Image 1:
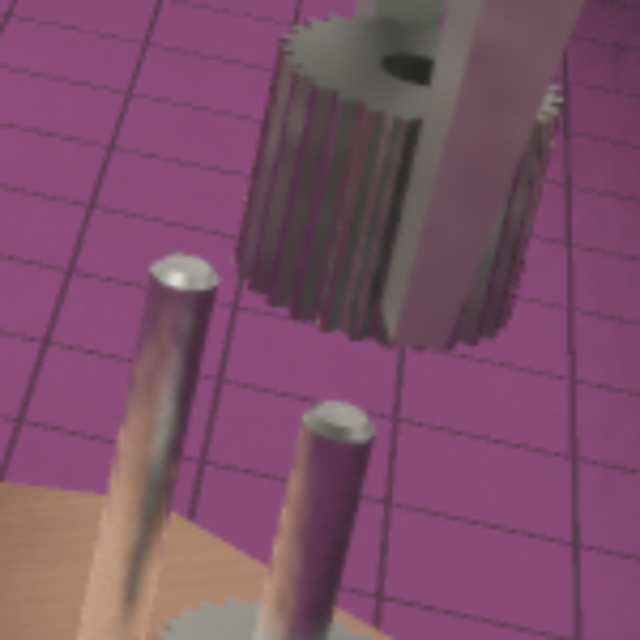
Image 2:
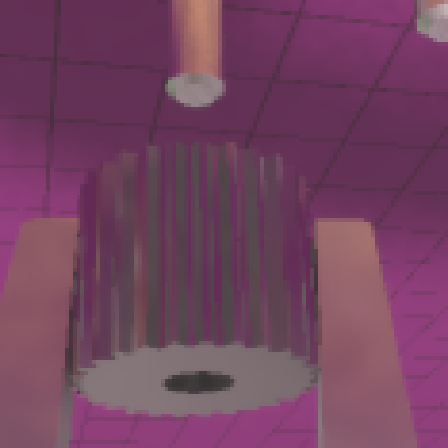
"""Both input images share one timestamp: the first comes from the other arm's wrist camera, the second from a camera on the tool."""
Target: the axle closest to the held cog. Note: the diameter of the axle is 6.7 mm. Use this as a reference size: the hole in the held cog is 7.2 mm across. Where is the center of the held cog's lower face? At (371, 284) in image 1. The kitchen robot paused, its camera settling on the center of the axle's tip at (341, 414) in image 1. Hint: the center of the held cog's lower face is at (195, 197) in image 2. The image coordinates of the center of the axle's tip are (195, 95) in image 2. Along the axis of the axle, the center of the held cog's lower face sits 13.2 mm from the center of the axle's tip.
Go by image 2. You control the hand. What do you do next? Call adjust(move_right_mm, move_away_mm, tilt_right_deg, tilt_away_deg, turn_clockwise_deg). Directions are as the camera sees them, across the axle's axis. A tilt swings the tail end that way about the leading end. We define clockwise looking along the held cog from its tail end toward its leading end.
adjust(0.2, 0.0, 0, 0, 0)
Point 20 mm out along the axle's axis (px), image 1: (386, 214)
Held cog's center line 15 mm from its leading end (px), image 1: (406, 131)
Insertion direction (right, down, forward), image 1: [-0.15, 0.92, 0.36]
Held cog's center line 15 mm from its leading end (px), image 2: (197, 327)
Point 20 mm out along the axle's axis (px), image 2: (198, 254)
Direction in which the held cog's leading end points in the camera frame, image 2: [-0.06, -0.88, 0.46]
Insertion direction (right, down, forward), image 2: [-0.06, -0.88, 0.47]
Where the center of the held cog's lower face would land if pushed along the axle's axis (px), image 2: (194, 95)
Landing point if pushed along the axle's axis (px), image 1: (342, 415)
